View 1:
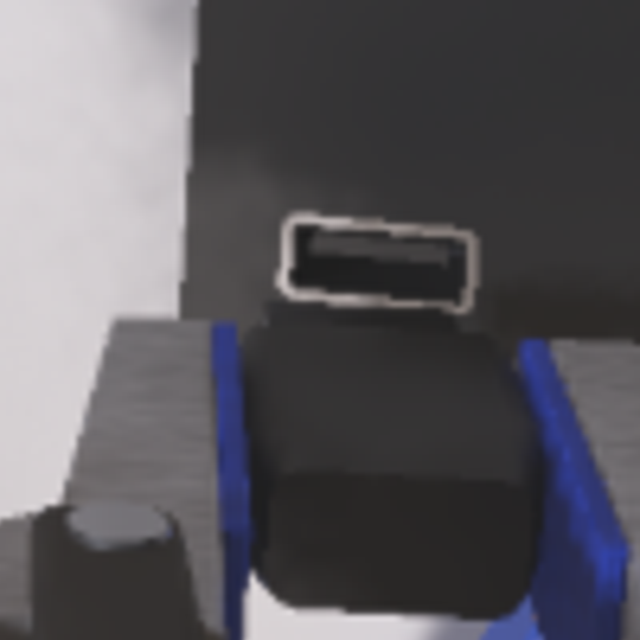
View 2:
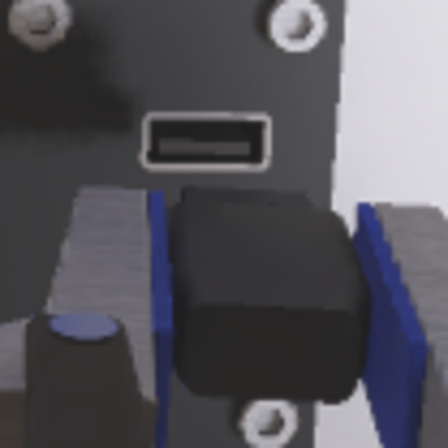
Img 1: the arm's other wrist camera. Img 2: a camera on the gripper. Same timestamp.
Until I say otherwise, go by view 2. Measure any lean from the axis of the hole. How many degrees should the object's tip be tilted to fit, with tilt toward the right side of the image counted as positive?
-8°
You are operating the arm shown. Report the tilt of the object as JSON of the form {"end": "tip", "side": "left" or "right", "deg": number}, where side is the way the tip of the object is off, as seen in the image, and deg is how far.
{"end": "tip", "side": "right", "deg": 8}
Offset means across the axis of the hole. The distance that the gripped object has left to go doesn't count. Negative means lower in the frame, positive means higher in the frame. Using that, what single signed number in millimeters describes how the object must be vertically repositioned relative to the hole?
+1.1 mm
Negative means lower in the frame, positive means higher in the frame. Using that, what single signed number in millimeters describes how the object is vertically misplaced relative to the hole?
-1.1 mm
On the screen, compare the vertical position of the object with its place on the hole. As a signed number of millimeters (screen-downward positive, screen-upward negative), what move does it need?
-1.1 mm
